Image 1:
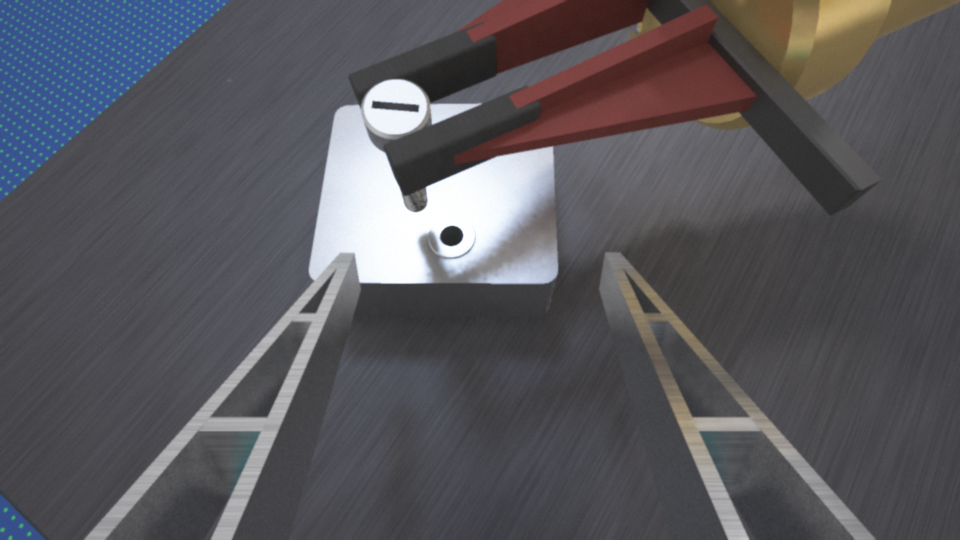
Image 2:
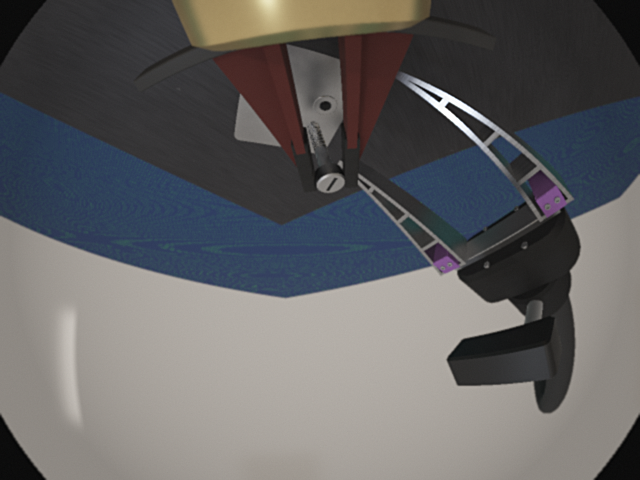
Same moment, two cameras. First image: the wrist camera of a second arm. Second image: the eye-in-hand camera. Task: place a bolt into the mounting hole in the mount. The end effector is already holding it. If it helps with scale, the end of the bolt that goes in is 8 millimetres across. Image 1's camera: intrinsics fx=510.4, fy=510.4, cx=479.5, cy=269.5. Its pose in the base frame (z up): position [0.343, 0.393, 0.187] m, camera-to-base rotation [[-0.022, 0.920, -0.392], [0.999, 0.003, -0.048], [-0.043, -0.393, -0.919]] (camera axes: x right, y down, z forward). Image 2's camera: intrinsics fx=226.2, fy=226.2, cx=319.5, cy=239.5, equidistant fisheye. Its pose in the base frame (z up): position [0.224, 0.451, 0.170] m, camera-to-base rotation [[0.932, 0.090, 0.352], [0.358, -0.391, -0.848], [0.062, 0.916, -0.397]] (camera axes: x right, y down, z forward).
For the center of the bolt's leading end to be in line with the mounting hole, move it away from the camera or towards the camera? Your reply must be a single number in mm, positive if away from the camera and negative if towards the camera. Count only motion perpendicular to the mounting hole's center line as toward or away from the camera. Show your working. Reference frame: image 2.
Image 2: tip at (312, 125), mounting hole at (325, 105)
Image 1: tip at (416, 201), mounting hole at (451, 235)
Let g be the gap along the axis, d the offset away from image 2's camera, and s the offset to the right in image 2
s ≈ -9.6 mm
In image 2 it looks 12.1 mm out along the axis: 0.54 g + 0.84 d + 0.05 s = 12.1
In image 1 it looks -8.9 mm across the axis (right is positive): -0.97 d + 0.22 s = -8.9
Solving: g = 12.4 mm, d = 7.0 mm
So: -7.0
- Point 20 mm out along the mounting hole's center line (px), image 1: (445, 205)
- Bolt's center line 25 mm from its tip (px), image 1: (407, 164)
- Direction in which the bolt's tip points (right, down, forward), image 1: [-0.03, 0.27, 0.96]
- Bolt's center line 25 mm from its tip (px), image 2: (320, 150)
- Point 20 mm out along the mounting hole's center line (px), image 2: (328, 123)
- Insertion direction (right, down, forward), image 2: [-0.06, -0.92, 0.40]
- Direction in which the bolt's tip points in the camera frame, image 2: [-0.20, -0.89, 0.42]
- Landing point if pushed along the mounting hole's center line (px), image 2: (312, 115)
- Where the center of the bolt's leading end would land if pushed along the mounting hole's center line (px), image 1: (421, 220)
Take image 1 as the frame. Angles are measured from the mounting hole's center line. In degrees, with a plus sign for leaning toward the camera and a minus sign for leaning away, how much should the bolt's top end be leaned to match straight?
-8°
